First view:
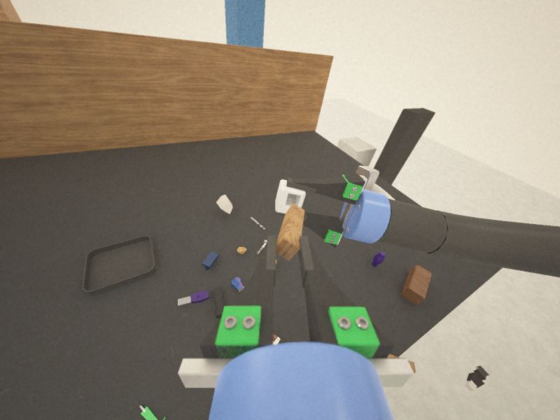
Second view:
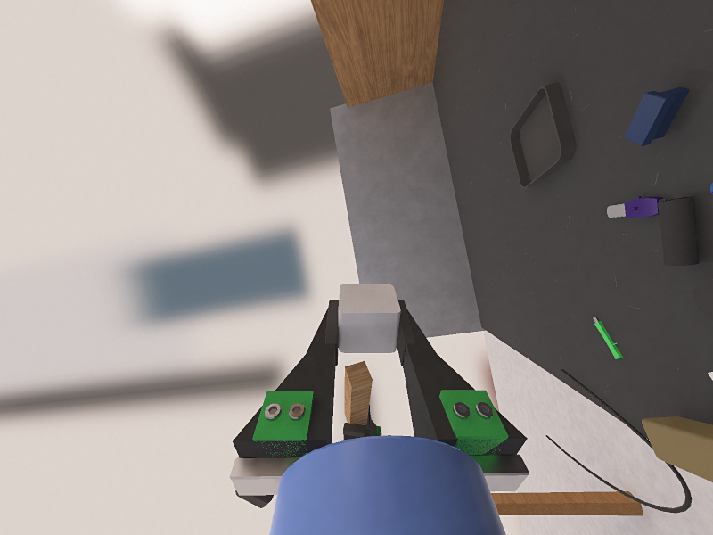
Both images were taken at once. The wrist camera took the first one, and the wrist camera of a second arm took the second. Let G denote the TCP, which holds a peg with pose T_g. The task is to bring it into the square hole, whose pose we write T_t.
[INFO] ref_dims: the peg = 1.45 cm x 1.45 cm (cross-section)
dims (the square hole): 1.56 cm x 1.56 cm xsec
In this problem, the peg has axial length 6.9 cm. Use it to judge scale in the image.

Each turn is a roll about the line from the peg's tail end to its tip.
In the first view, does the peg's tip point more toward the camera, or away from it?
away
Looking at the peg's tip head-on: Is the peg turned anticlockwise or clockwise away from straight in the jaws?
anticlockwise
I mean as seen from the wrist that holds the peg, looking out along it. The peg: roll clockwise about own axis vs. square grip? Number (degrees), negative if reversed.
30
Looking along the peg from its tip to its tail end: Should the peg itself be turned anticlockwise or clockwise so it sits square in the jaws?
clockwise
